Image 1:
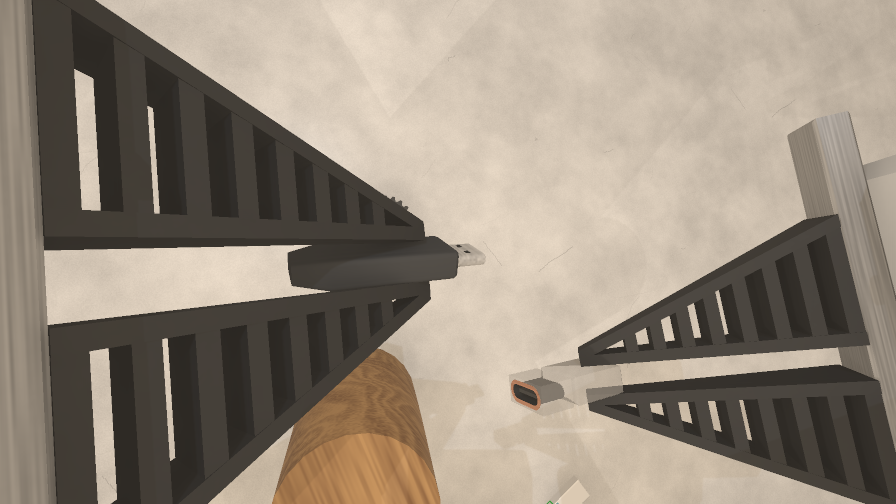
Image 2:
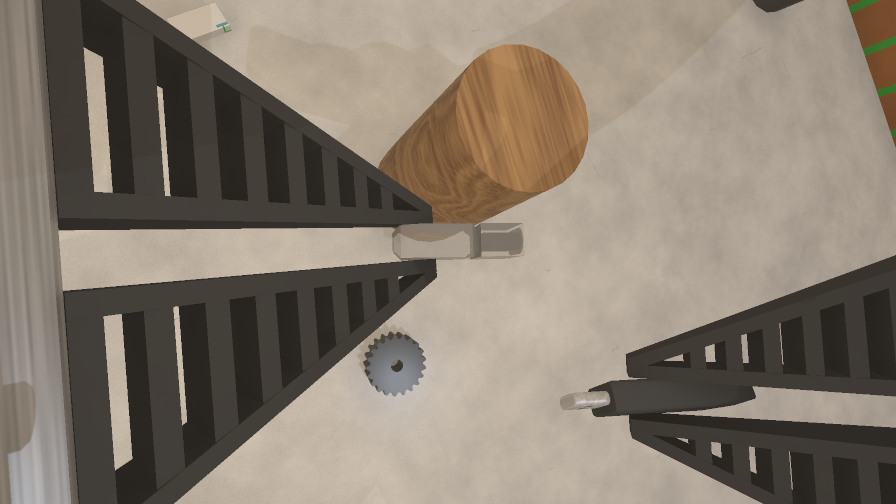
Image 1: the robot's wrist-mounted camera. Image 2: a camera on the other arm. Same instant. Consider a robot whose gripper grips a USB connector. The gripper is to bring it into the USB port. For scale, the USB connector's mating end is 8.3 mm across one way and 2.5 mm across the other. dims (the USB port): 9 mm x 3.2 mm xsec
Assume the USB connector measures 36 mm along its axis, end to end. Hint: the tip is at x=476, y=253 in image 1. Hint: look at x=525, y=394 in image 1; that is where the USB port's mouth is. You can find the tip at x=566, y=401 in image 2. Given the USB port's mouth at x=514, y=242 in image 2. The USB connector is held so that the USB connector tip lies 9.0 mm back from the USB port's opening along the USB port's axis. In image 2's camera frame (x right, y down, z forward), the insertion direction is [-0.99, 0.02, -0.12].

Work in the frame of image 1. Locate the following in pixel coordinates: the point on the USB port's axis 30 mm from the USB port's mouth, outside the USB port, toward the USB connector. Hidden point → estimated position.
x=391, y=429

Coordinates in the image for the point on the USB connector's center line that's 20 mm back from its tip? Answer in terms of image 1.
x=383, y=261

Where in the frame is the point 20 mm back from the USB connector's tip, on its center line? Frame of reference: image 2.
x=663, y=396

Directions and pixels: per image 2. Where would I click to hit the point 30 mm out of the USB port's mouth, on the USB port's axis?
x=654, y=240

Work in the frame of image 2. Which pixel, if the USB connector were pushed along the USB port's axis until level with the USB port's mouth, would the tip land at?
x=521, y=404

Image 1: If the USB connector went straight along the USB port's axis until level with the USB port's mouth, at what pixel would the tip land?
x=512, y=250

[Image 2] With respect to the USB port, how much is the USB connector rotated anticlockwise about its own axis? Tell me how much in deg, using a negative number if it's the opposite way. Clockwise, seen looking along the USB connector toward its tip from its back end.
-24

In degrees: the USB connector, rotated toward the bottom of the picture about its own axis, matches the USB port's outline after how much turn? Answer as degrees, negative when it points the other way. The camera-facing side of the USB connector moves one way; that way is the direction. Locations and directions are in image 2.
24

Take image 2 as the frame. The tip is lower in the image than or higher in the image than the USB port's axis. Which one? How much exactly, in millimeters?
31.3 mm lower

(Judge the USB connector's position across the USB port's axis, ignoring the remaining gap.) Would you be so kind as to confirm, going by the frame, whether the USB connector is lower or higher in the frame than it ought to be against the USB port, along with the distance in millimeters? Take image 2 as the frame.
Lower, 31.3 mm

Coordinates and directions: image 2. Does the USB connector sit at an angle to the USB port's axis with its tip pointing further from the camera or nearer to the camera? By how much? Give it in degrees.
1 degree further

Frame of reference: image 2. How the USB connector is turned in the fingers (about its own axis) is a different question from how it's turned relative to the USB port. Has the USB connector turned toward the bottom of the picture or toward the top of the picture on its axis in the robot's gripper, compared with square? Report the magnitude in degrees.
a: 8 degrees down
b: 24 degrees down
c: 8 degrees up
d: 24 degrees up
d

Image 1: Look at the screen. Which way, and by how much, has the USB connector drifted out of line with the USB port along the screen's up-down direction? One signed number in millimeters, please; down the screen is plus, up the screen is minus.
-30.7 mm

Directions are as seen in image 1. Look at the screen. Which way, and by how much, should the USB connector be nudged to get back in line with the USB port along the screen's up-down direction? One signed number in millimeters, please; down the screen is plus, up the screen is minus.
+30.7 mm
